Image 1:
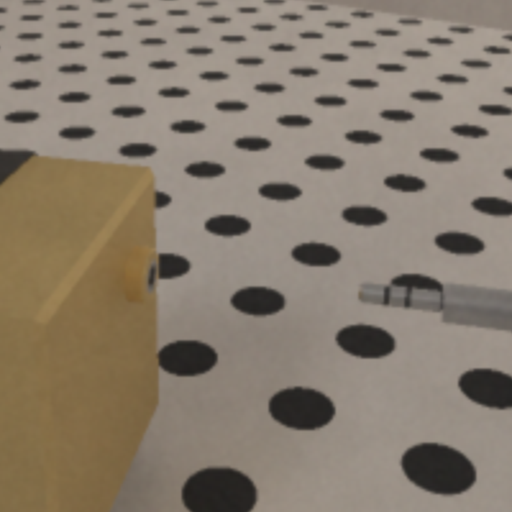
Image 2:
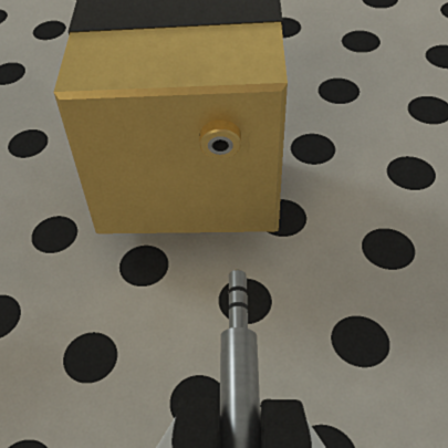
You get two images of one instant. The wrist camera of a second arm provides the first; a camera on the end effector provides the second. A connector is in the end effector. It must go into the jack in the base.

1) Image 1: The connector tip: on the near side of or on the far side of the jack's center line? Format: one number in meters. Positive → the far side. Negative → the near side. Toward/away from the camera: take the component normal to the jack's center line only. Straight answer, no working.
0.003
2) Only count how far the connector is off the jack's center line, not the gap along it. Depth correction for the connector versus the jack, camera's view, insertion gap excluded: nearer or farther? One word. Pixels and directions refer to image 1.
nearer
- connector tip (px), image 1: [359, 292]
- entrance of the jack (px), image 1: [152, 276]
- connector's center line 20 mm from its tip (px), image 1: [479, 306]
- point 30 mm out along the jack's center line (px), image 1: [320, 297]
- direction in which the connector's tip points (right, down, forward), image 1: [-0.97, -0.08, 0.22]
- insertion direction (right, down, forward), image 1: [-0.97, -0.08, 0.22]
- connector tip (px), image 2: [237, 272]
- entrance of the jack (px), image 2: [220, 145]
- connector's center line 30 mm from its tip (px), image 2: [240, 422]
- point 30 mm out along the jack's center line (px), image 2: [220, 247]
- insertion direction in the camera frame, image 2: [0.06, -0.75, 0.65]
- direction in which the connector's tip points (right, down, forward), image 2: [0.06, -0.75, 0.65]
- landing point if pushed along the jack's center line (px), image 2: [234, 145]
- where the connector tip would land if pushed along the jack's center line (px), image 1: [157, 266]
